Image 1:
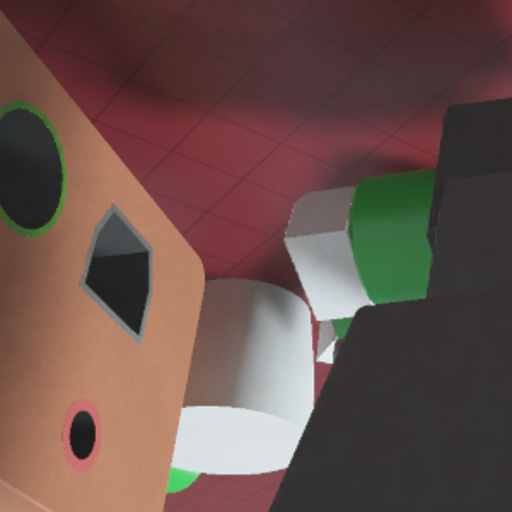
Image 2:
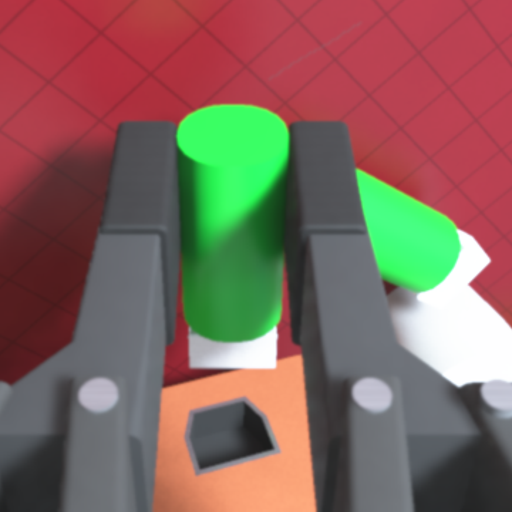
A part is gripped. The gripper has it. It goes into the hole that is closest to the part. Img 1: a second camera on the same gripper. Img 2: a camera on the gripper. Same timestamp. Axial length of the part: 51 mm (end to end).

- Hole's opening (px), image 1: [122, 270]
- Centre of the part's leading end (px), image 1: [308, 250]
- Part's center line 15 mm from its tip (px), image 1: [404, 237]
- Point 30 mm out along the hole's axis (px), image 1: [311, 248]
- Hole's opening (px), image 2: [228, 432]
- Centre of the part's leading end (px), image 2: [232, 341]
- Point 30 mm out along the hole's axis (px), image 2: [228, 340]
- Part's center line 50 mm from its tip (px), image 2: [232, 139]
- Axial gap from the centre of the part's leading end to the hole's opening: 29.1 mm
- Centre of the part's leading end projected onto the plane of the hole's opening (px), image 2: [231, 430]
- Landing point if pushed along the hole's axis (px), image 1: [125, 271]

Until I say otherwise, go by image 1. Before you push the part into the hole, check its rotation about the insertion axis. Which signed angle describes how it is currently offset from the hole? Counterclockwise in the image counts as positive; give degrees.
-17°

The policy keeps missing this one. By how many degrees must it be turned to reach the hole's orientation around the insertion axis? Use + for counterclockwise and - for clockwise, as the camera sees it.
17°

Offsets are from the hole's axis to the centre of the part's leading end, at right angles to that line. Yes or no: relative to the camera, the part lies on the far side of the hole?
Yes

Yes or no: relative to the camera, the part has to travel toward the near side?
Yes

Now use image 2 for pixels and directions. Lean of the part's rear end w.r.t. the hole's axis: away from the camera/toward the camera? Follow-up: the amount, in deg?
Away, 1°
